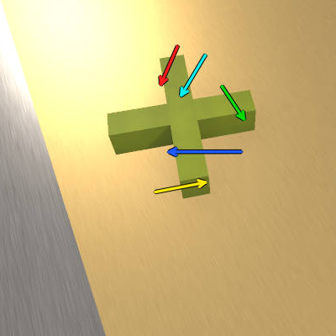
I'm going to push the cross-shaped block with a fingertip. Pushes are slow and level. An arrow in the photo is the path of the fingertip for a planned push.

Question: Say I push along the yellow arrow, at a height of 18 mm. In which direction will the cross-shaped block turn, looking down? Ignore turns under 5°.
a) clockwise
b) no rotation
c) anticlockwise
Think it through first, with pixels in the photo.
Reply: The push goes from (155, 192) to (205, 182).
In the photo, it goes mostly right.
The center of mass is at (183, 122).
The push's line passes below the center of mass.
Pushing right, below the center of mass, turns it counterclockwise.
Answer: c
